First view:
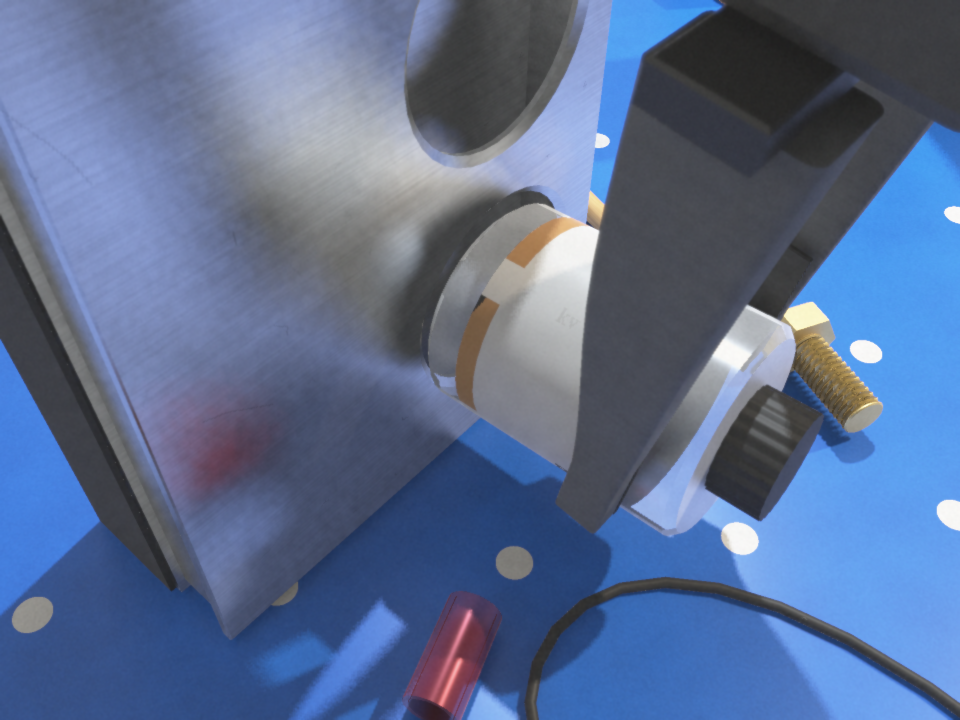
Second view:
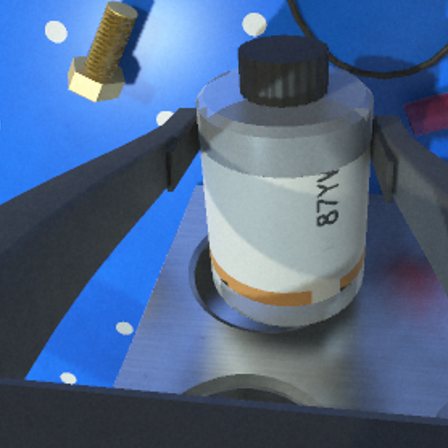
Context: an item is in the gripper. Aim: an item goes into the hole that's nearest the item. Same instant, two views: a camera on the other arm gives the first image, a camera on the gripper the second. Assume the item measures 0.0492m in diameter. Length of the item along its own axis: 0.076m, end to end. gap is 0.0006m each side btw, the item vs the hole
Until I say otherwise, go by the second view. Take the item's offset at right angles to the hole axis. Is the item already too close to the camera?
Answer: Yes
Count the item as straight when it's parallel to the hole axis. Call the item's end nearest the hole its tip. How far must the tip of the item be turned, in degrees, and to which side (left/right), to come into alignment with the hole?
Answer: 2 degrees, left
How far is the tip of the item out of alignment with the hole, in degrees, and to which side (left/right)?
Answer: 2 degrees, right
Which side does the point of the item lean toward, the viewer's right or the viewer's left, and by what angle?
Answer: The viewer's right, 2°
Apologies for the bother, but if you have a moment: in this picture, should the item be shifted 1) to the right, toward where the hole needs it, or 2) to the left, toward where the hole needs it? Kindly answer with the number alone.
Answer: 2
